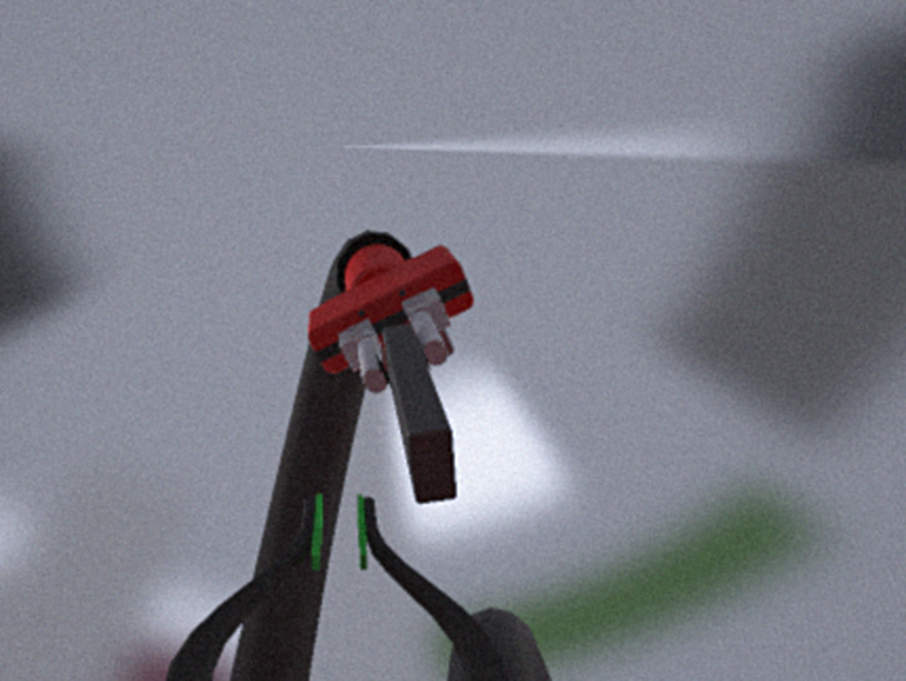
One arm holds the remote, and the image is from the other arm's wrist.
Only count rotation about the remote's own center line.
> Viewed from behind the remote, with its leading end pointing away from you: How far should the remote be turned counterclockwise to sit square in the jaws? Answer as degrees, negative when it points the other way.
-18

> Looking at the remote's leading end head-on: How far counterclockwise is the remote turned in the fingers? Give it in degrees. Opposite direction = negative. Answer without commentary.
-18

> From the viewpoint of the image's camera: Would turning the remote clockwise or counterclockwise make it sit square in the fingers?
counterclockwise
